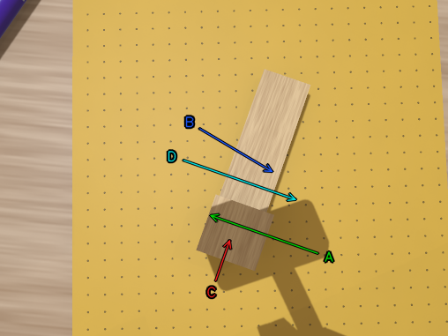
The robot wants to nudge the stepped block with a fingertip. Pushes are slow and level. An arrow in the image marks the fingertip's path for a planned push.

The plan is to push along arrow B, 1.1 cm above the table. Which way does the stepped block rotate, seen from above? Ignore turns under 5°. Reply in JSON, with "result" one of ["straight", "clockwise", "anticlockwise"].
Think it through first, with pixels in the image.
The push goes from [199, 128] to [271, 171].
In the image, it goes mostly right.
The center of mass is at [248, 190].
The push's line passes above the center of mass.
Pushing right, above the center of mass, turns it clockwise.
Answer: {"result": "clockwise"}
